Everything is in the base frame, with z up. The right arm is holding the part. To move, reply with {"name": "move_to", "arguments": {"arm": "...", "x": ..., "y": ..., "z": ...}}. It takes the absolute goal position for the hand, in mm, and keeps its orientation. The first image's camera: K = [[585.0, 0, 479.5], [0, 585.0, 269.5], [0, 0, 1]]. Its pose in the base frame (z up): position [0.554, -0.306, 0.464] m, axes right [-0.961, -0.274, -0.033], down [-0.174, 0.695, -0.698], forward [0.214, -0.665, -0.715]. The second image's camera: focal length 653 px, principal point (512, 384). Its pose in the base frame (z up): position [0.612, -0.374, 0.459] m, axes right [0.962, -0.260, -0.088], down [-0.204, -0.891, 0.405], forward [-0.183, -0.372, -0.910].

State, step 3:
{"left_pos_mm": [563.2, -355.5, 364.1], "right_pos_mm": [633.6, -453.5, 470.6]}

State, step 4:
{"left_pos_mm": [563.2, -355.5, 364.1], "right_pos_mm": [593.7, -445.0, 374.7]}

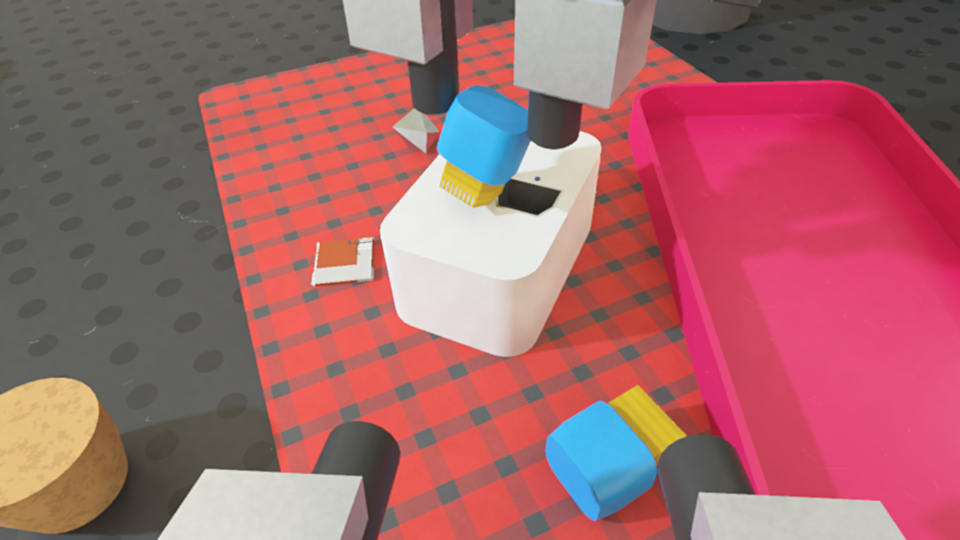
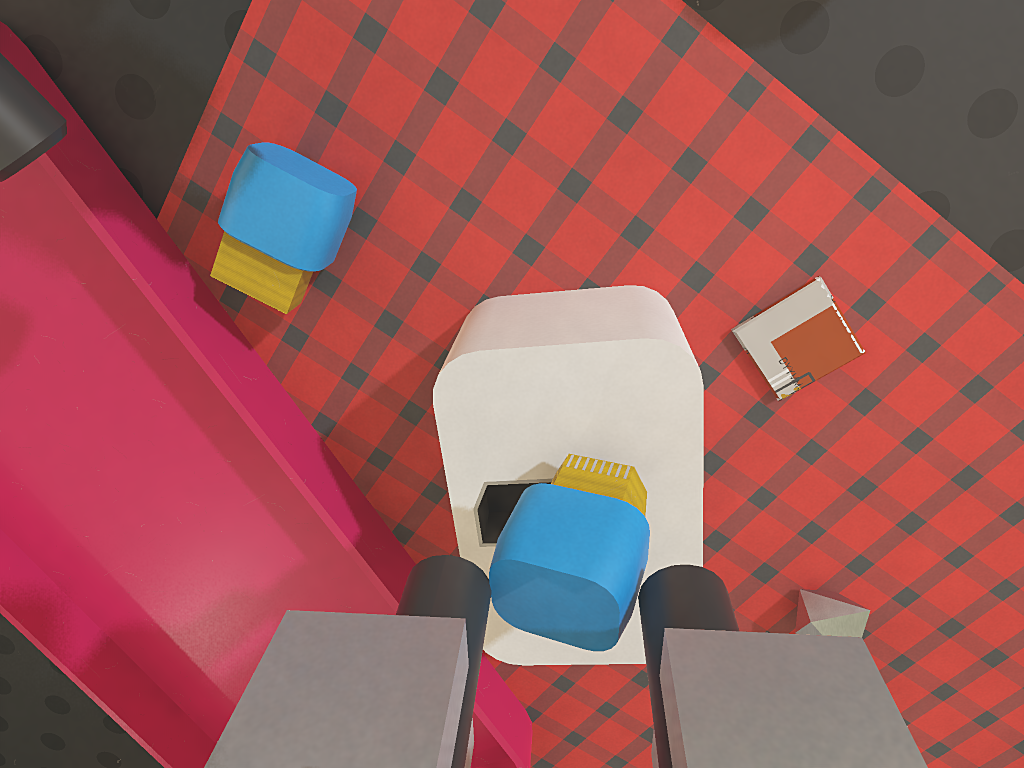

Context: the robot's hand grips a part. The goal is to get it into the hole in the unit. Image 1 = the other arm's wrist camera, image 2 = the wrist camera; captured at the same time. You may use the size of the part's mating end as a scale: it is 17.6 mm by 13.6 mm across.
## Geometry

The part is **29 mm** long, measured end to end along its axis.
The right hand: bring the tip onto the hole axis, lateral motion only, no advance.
{"name": "move_to", "arguments": {"arm": "right", "x": 576.3, "y": -451.1, "z": 374.7}}
